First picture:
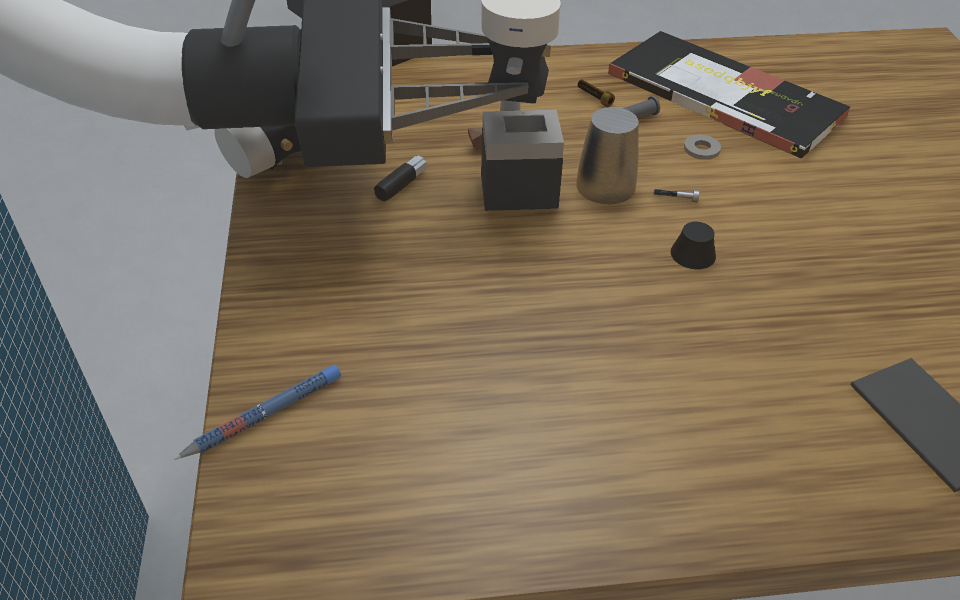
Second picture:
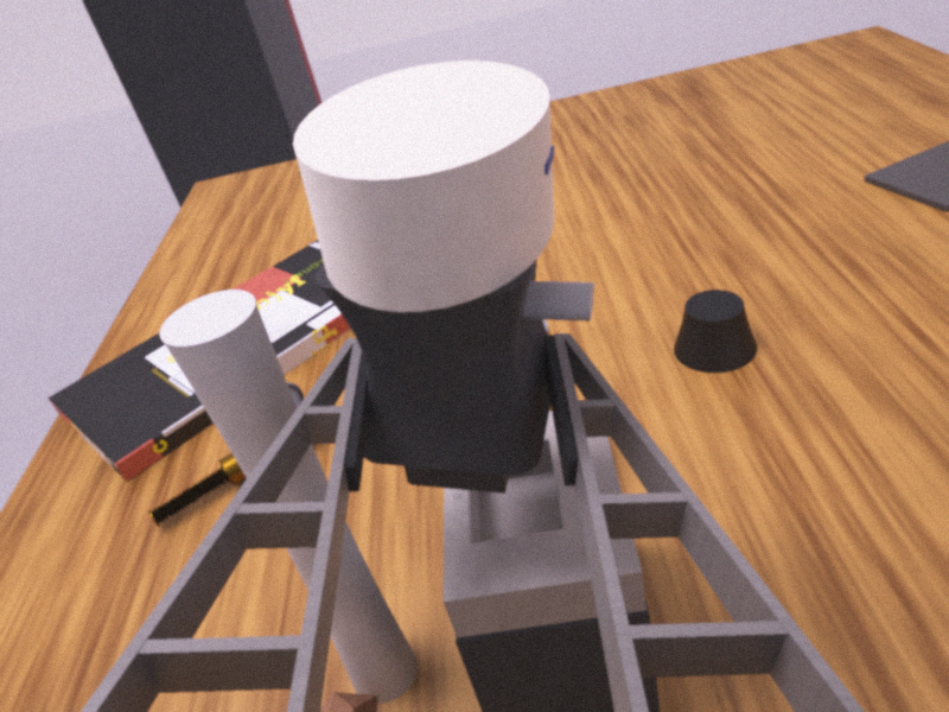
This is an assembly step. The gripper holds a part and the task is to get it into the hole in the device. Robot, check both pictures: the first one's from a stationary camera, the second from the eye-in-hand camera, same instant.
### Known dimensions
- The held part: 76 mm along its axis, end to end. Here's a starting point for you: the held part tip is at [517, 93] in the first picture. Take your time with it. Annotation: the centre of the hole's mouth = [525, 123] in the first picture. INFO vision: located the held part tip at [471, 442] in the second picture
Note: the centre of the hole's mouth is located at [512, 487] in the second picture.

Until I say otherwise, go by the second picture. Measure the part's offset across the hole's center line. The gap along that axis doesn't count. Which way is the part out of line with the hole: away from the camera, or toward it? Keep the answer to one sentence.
It is out of line toward the camera.
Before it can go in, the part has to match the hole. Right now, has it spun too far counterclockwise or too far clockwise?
clockwise
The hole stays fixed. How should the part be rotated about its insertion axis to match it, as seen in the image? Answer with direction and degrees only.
counterclockwise 14 degrees
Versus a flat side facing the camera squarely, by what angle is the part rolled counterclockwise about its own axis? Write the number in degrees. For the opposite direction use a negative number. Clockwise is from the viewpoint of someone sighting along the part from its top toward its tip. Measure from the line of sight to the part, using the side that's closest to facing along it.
-18
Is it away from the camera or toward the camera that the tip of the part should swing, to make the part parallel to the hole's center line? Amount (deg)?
toward, 2 degrees
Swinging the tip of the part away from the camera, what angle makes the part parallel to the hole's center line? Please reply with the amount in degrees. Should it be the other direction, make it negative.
-2
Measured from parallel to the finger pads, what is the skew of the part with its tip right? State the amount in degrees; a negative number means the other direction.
6
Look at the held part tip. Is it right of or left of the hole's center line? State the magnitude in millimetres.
left, 6.6 mm
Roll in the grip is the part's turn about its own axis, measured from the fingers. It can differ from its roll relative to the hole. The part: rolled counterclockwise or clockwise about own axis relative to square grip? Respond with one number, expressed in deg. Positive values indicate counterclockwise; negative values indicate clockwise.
-14
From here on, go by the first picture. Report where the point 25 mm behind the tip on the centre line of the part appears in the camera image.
[518, 64]
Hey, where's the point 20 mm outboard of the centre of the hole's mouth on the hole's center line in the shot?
[526, 100]
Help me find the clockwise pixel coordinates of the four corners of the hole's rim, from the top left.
[503, 115], [543, 114], [547, 131], [505, 132]
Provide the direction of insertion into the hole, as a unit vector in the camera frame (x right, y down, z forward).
[-0.01, 0.71, 0.70]
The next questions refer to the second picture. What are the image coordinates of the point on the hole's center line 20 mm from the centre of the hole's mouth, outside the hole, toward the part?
[497, 428]
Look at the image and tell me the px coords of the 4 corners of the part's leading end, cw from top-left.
[443, 398], [525, 403], [504, 493], [412, 485]
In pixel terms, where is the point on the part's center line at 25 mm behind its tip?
[459, 354]
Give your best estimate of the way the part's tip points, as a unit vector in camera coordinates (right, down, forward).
[0.10, 0.79, 0.60]
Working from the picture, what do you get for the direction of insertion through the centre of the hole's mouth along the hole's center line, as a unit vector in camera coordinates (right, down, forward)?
[0.20, 0.79, 0.58]
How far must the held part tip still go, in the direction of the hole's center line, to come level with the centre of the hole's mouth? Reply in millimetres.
22.6 mm
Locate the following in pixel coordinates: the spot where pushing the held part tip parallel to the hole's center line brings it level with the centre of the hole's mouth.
[490, 508]
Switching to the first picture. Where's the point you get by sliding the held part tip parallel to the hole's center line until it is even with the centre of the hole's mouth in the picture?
[516, 119]
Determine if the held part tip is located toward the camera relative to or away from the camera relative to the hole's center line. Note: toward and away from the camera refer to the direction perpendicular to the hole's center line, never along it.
away
